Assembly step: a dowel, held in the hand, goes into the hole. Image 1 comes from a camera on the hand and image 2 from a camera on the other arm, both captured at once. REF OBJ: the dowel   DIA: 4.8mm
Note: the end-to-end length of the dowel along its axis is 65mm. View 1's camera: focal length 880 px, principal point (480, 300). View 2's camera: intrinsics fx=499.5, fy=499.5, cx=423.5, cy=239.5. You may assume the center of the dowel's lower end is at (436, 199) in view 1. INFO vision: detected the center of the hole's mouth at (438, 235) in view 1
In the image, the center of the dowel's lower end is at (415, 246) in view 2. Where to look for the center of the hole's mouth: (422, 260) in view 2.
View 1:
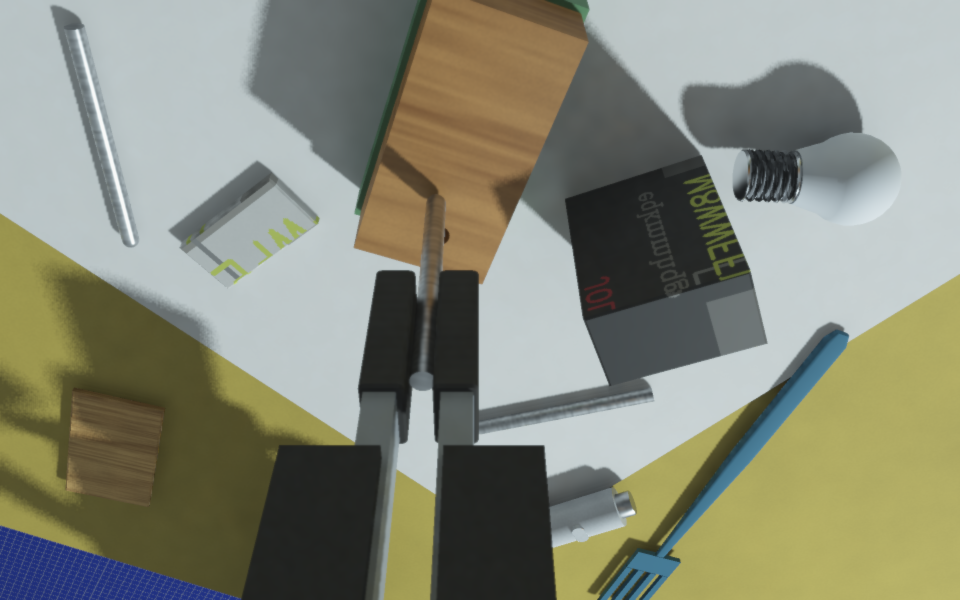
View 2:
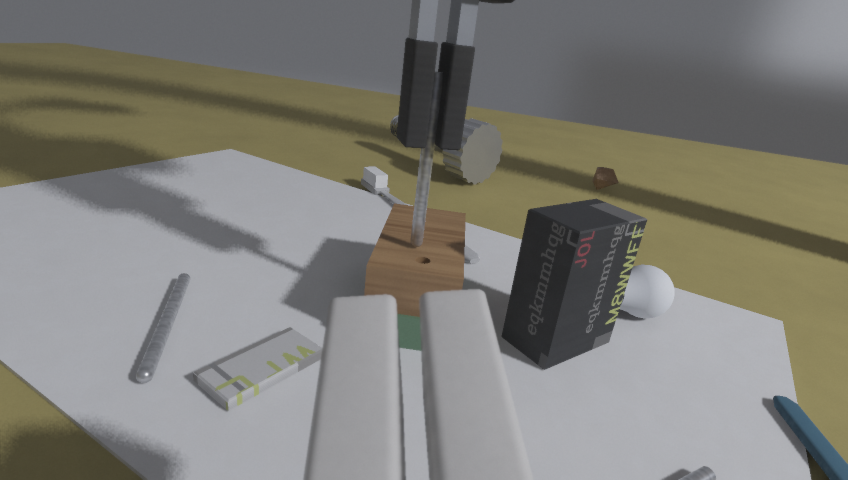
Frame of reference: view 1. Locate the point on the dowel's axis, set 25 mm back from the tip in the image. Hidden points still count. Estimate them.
(432, 257)
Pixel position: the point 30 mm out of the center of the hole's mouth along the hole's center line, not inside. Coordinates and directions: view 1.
(433, 309)
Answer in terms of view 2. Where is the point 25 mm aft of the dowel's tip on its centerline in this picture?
(423, 184)
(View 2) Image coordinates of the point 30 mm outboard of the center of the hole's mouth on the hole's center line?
(432, 182)
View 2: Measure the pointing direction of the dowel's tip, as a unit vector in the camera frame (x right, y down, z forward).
[-0.11, 0.91, 0.39]
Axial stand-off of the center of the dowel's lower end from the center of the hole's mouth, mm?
0.6 mm
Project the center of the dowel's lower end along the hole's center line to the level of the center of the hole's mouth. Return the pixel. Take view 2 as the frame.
(415, 247)
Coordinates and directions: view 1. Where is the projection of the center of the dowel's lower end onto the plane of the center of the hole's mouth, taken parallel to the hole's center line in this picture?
(436, 197)
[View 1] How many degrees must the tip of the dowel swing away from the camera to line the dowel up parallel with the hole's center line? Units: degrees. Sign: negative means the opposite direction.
0
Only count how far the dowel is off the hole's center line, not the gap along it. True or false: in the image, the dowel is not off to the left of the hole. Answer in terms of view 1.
False
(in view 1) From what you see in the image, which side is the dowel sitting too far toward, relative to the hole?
The left
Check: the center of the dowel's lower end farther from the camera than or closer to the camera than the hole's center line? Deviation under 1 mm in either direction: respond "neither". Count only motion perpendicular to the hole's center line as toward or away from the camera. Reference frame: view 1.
Closer
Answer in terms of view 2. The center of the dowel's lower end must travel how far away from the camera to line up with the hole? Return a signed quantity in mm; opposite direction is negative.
-10.3
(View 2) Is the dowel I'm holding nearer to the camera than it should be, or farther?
It's farther than it should be.
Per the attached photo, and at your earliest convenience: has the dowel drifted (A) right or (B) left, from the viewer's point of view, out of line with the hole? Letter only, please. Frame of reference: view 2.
B
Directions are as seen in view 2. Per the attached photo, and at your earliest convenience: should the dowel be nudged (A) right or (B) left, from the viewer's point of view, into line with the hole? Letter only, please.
A
